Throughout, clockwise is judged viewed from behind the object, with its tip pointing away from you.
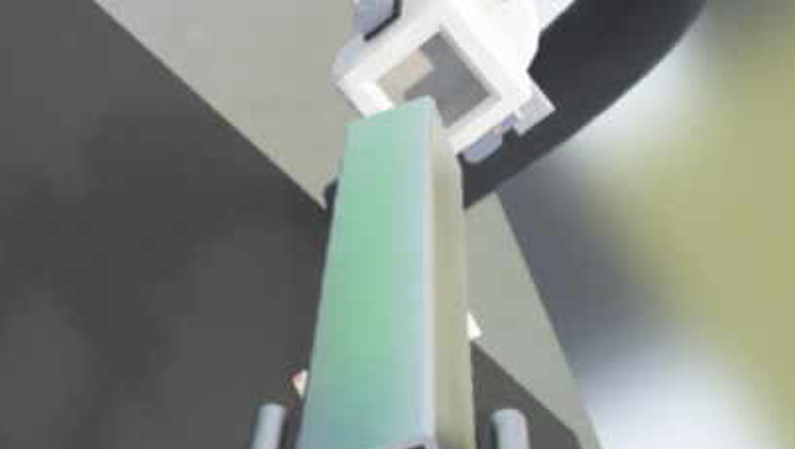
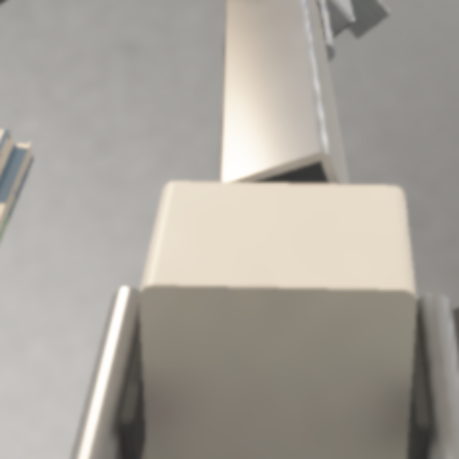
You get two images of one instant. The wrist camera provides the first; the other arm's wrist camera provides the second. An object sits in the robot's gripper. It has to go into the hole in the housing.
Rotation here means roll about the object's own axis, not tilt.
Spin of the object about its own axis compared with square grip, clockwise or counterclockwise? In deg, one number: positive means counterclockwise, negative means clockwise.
22
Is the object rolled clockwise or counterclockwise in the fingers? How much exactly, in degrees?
counterclockwise, 22°
